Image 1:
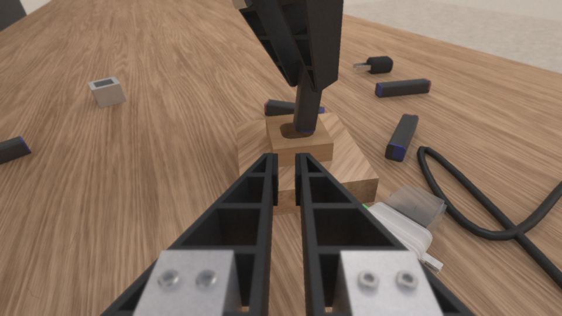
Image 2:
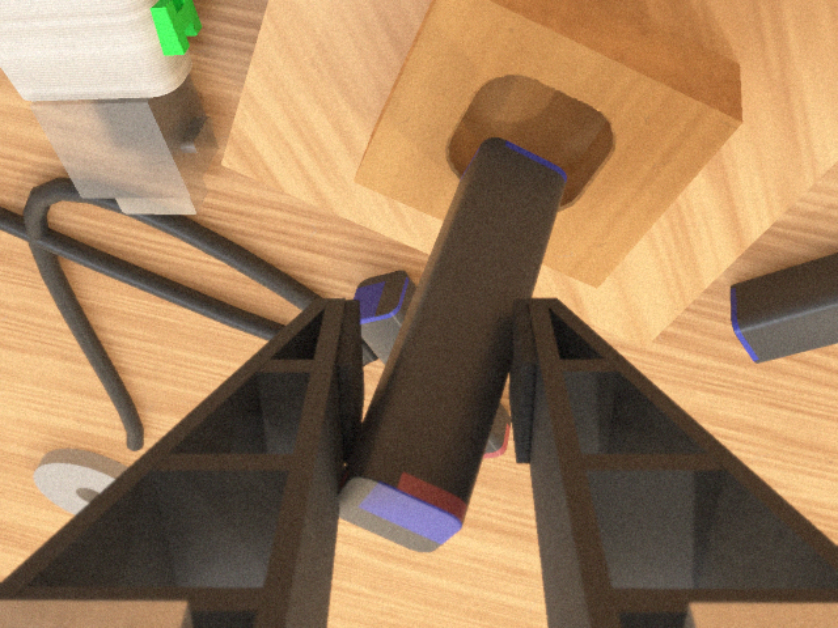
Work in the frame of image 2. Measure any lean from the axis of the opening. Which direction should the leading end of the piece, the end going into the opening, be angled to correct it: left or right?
left

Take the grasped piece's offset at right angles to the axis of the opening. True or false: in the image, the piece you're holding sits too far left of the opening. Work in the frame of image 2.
True

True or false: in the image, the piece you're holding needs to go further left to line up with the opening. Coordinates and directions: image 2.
False

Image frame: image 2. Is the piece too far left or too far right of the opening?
left

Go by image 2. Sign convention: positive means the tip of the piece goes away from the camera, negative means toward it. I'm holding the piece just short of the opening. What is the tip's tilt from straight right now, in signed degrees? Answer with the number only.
-4

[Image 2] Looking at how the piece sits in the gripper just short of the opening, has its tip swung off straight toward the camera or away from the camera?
Its tip has swung 4° toward the camera.

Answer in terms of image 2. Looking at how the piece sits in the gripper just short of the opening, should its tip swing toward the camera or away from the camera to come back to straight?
Its tip should swing 4° away from the camera.

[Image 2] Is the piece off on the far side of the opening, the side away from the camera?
Yes

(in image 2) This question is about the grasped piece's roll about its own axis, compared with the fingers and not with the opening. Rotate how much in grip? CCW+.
+21°

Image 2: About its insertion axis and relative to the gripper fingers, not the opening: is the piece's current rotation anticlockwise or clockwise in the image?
clockwise
